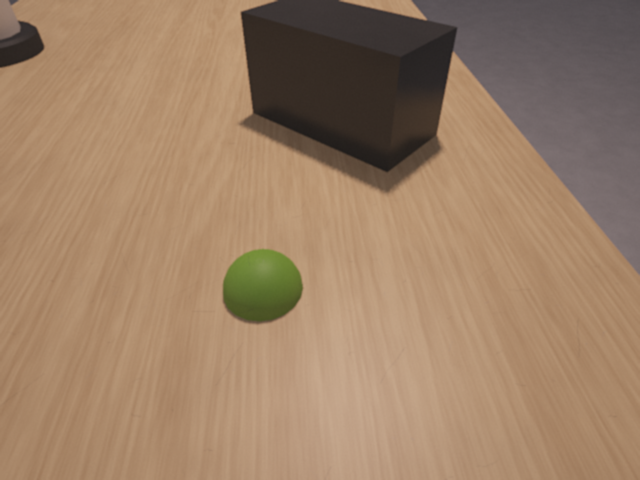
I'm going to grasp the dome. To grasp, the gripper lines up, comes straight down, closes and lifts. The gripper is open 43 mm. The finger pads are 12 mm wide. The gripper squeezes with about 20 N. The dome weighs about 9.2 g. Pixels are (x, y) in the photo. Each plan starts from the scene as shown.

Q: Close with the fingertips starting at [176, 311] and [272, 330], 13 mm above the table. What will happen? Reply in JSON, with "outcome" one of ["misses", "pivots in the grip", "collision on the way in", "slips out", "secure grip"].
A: {"outcome": "misses"}

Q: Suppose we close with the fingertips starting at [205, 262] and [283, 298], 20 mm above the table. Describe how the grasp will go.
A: The fingers miss it, and close on air.
